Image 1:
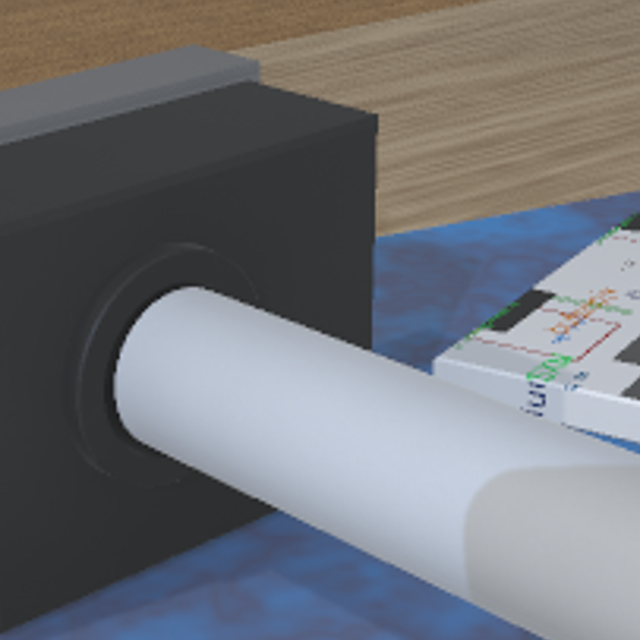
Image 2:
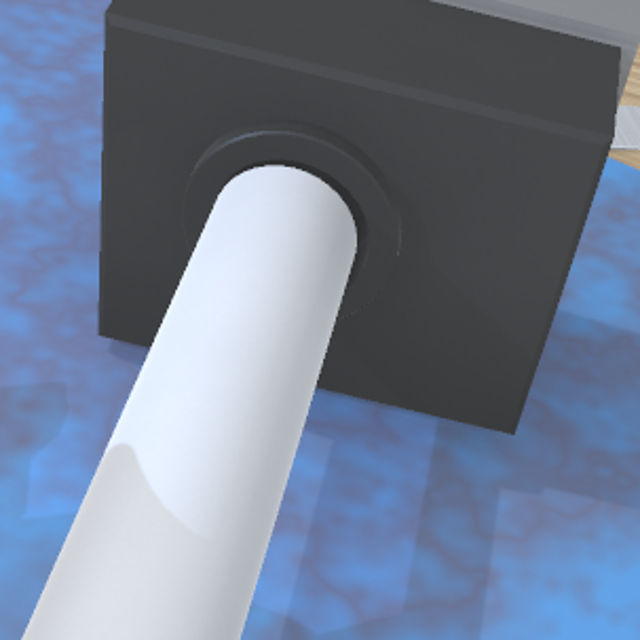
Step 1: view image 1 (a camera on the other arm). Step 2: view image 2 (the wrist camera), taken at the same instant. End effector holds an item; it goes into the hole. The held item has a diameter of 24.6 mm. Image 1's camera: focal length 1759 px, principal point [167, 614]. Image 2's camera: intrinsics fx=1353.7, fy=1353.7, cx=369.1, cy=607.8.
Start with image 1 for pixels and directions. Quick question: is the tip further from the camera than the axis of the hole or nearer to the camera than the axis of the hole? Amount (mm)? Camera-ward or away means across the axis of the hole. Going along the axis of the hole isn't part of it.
1 mm nearer

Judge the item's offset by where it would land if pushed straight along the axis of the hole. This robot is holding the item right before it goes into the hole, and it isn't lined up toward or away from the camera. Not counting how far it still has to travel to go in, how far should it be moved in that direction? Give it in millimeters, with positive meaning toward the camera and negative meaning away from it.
-1 mm

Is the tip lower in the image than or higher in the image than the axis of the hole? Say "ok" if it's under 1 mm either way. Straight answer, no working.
ok

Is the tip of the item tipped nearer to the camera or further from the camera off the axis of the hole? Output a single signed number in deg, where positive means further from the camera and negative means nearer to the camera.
0
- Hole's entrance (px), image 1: [175, 371]
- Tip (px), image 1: [179, 368]
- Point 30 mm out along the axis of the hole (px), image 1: [315, 433]
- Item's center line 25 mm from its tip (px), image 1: [295, 418]
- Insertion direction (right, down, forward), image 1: [-0.64, -0.38, 0.66]
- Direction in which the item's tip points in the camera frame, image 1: [-0.64, -0.37, 0.67]
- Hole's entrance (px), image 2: [289, 234]
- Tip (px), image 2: [284, 233]
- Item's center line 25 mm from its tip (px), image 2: [251, 321]
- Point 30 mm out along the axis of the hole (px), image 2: [250, 341]
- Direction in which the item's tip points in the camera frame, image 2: [0.16, -0.73, 0.67]
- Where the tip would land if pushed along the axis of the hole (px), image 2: [286, 228]
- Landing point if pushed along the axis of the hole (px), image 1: [172, 365]
